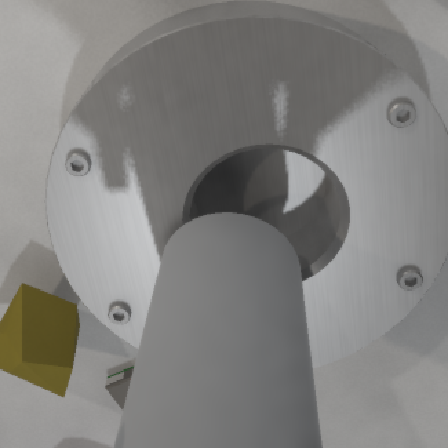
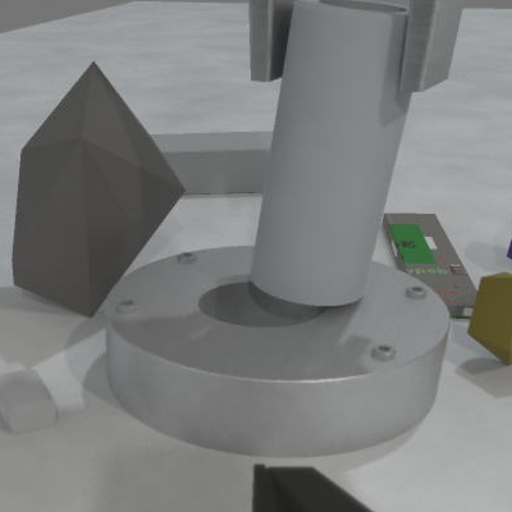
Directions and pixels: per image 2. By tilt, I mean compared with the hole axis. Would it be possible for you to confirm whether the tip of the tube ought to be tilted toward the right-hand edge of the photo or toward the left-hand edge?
It ought to be tilted toward the right-hand edge.

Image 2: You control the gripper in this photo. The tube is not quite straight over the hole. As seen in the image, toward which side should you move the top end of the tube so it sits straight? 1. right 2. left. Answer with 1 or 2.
2

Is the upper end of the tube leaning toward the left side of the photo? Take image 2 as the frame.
No

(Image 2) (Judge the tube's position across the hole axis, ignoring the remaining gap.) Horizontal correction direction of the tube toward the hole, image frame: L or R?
L

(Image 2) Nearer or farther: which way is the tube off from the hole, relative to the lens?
Farther

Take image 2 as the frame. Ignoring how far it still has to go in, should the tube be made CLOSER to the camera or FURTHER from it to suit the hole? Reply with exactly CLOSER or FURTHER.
CLOSER
